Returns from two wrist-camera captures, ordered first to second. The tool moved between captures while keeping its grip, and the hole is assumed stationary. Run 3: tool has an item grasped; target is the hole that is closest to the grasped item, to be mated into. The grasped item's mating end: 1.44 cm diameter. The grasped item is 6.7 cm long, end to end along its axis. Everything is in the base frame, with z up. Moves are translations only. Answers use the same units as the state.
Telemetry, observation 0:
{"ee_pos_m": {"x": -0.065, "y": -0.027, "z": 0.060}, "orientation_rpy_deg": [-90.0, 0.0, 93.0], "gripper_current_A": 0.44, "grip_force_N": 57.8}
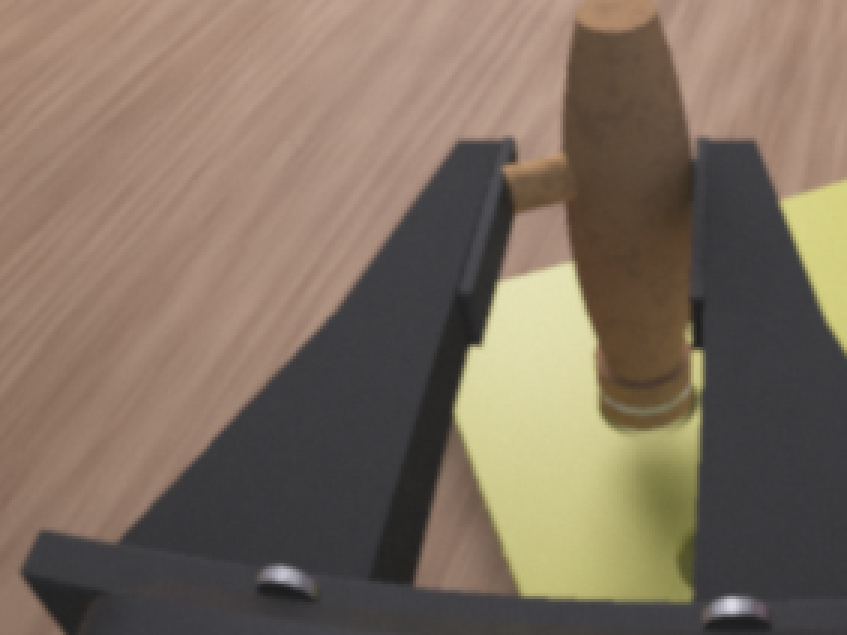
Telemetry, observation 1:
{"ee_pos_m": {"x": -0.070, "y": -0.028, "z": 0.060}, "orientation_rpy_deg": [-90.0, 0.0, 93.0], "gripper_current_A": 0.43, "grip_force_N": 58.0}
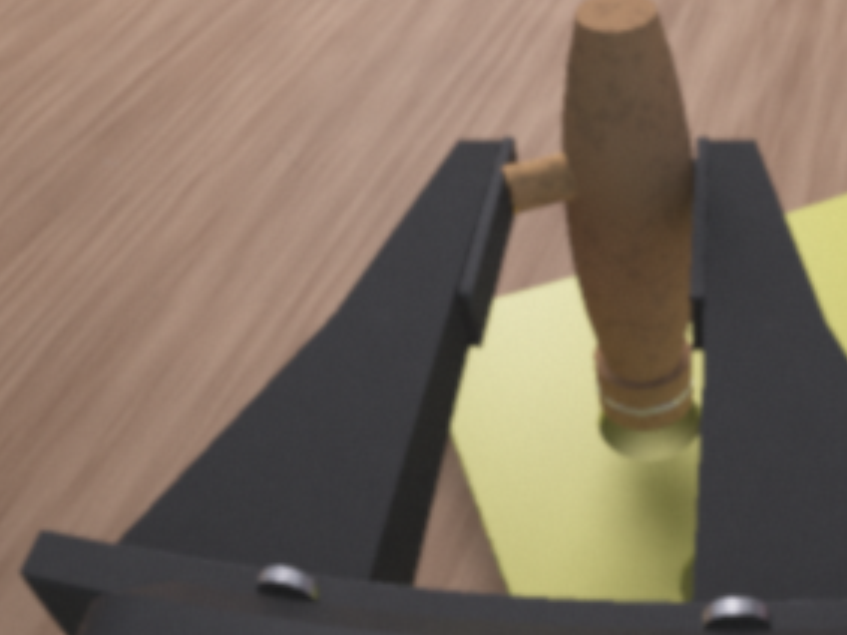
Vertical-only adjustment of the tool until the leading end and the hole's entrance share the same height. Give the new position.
{"x": -0.070, "y": -0.028, "z": 0.052}
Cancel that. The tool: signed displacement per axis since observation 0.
{"x": -0.005, "y": -0.001, "z": 0.000}
